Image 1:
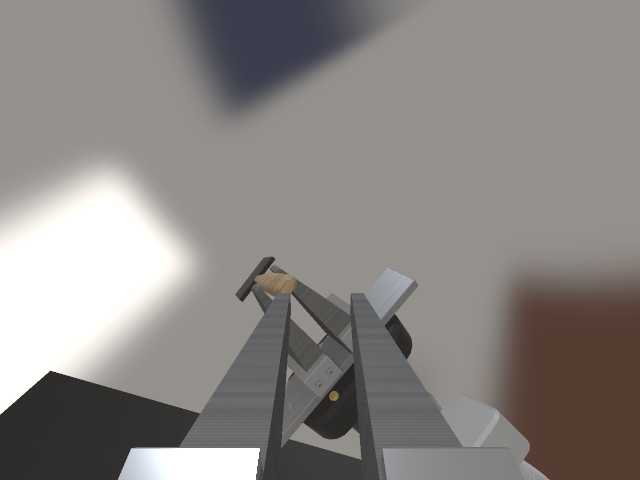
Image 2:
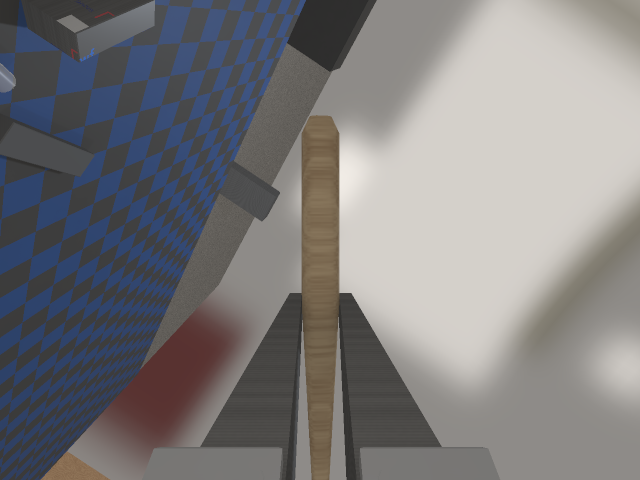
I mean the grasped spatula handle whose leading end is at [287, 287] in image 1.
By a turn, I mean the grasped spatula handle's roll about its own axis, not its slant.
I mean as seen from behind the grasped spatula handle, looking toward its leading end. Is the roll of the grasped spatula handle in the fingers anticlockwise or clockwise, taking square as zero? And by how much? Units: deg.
7° clockwise
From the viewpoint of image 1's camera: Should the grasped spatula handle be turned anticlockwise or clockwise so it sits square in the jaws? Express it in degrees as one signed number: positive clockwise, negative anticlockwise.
+7
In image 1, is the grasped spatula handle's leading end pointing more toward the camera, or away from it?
toward
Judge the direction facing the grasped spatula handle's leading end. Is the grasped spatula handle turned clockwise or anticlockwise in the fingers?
anticlockwise
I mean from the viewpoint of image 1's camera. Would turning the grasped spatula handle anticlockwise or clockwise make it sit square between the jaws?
clockwise
